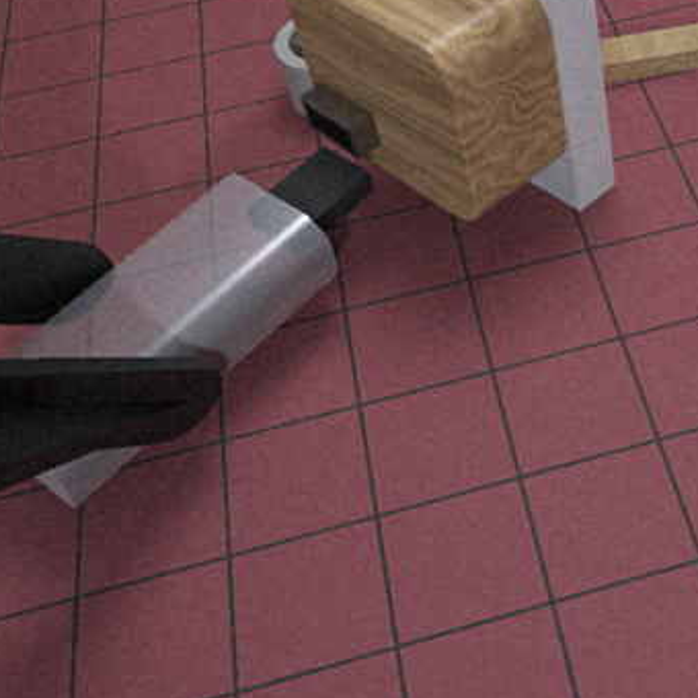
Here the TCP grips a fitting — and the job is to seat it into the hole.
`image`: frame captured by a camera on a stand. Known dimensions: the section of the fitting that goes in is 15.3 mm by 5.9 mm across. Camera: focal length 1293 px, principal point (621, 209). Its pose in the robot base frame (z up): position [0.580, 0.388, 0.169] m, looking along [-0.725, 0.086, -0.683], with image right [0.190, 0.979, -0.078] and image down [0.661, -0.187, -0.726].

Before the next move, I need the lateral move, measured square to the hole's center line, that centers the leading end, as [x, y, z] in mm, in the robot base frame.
[-5.3, -3.8, 7.8]

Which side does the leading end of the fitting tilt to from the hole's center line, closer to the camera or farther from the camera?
Farther

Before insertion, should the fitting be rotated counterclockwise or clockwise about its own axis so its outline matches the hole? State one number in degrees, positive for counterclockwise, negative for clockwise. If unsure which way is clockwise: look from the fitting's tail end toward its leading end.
+4

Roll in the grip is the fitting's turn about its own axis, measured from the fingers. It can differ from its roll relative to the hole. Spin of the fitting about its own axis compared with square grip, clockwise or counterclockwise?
Counterclockwise

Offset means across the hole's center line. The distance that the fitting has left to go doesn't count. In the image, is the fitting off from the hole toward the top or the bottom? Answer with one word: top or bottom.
bottom

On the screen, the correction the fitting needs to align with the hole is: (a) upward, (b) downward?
(a) upward

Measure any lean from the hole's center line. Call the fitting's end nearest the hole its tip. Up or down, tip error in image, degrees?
Up 6°

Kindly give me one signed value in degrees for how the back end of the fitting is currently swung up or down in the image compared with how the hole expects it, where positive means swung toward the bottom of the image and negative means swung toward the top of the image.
+6°

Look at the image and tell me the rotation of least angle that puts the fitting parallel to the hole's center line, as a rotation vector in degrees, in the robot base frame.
[-2, -1, -6]
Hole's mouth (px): (328, 128)
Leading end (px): (349, 167)
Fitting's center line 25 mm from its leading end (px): (270, 234)
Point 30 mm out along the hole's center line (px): (220, 197)
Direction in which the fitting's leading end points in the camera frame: [0.59, -0.61, 0.52]
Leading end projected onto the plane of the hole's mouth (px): (353, 164)
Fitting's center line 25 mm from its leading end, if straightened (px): (261, 225)
